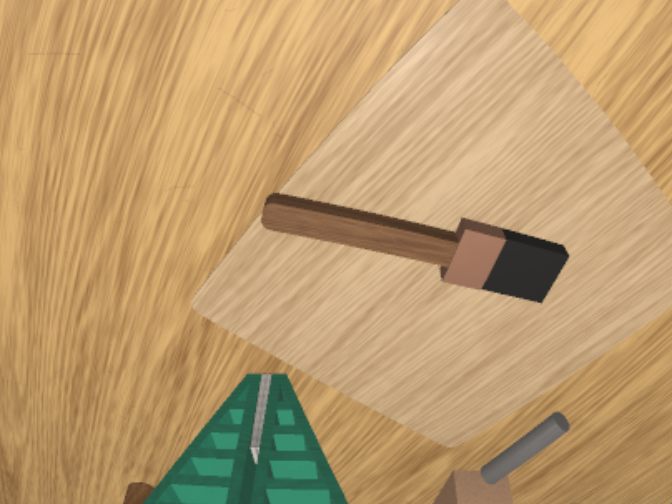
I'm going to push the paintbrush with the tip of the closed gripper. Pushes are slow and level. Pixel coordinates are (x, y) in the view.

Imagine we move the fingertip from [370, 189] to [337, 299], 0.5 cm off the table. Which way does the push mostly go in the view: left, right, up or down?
down

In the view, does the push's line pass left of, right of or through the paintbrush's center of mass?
Left of it

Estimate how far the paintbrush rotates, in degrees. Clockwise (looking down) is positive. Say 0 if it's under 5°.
-39
